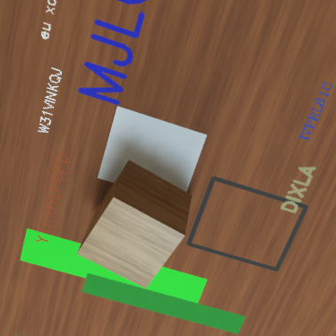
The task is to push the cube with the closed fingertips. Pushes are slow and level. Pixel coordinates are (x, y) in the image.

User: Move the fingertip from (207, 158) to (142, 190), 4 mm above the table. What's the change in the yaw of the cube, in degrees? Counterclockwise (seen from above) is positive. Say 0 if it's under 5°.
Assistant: 31
